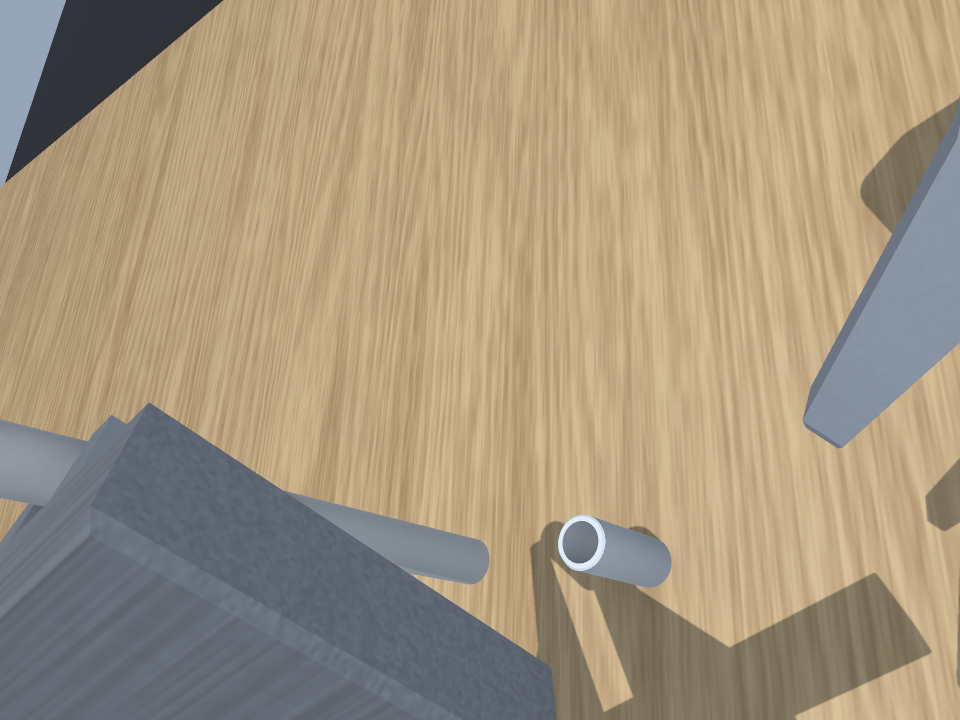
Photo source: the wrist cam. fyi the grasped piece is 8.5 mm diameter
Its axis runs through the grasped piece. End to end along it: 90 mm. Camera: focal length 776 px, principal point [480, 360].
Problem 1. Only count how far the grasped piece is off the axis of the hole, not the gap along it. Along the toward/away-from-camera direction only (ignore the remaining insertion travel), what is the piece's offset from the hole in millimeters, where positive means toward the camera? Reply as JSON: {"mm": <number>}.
{"mm": -7.8}
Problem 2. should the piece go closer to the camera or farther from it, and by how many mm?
closer to the camera, 7.8 mm
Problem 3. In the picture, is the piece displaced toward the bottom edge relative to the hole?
Yes
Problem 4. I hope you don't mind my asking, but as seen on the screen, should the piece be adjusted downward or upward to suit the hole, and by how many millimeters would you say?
Upward, 8.8 mm
